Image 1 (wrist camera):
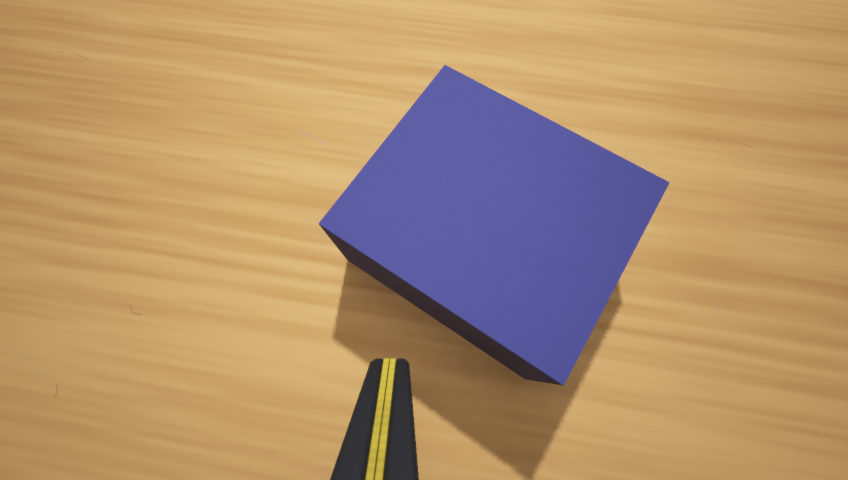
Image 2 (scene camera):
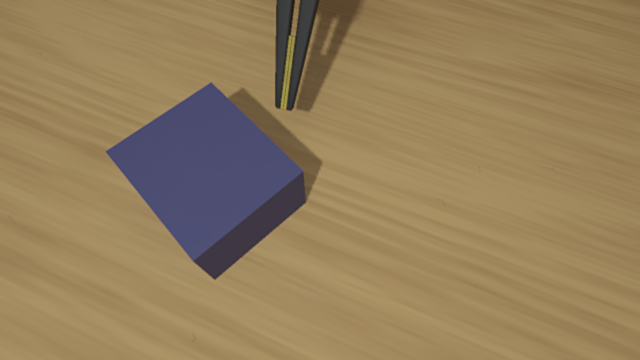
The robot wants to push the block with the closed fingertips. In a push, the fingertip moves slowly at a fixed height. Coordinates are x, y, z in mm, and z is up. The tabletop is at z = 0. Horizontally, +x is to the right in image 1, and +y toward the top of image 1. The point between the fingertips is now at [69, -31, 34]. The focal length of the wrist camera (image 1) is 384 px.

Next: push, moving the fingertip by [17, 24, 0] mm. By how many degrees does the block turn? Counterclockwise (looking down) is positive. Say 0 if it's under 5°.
0

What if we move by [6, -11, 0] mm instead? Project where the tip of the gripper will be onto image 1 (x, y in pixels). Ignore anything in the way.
[414, 409]

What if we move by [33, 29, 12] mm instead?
[523, 241]
